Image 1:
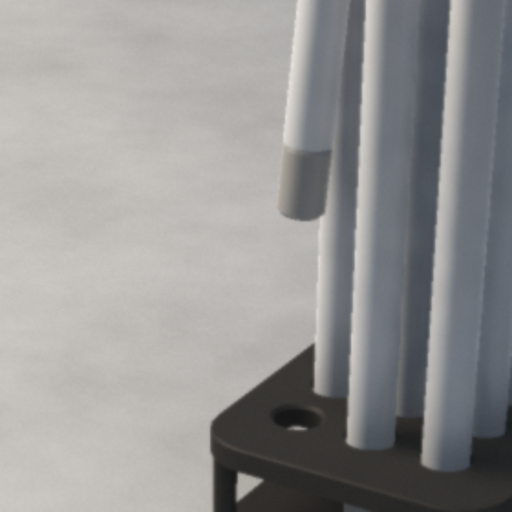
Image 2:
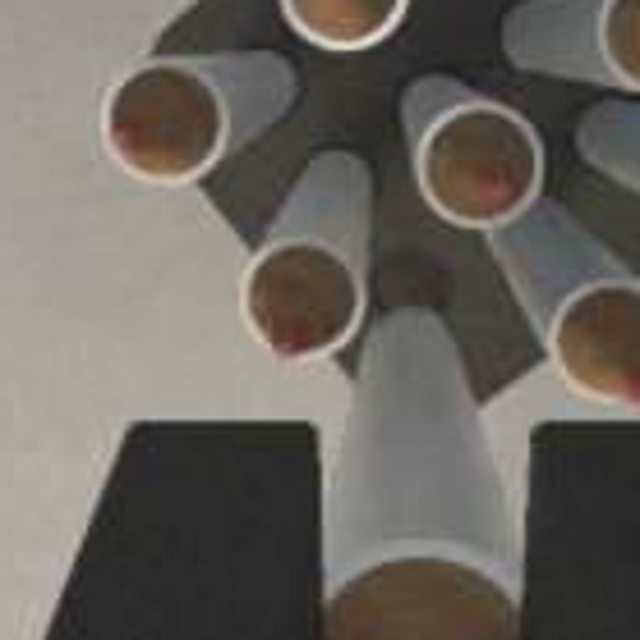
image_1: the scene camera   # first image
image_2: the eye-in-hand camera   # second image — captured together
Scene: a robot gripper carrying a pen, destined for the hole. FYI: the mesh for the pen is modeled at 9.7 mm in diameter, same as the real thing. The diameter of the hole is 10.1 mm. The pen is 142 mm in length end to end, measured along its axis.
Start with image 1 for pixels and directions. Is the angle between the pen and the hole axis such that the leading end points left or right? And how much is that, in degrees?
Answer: left, 4 degrees
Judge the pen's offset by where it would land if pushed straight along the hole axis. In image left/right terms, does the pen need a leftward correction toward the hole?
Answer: No
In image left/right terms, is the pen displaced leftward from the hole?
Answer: Yes
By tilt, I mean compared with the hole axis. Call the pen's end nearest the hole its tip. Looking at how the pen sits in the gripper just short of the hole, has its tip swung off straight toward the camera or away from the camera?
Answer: Its tip has swung 3° toward the camera.
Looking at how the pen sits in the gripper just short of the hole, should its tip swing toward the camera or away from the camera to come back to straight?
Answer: Its tip should swing 3° away from the camera.
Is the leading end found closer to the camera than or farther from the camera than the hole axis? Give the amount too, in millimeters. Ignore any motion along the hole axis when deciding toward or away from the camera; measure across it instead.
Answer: farther, 0.8 mm
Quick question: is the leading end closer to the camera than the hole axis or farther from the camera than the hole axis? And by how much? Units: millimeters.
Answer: farther, 0.8 mm
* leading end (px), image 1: (300, 214)
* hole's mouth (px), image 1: (298, 416)
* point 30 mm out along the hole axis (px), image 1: (302, 280)
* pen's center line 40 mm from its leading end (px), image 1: (322, 9)
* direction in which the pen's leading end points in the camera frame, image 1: [-0.11, 0.86, 0.49]
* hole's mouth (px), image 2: (412, 286)
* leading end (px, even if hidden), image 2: (410, 348)
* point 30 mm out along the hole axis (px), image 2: (416, 323)
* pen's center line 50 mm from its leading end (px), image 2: (412, 409)
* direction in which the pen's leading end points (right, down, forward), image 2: [0.01, -0.05, 1.00]
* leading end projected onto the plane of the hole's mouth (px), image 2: (404, 288)
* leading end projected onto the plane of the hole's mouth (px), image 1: (294, 414)
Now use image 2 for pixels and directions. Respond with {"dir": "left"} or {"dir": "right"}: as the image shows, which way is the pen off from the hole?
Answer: {"dir": "left"}
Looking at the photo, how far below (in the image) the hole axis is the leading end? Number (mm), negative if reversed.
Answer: 0.4
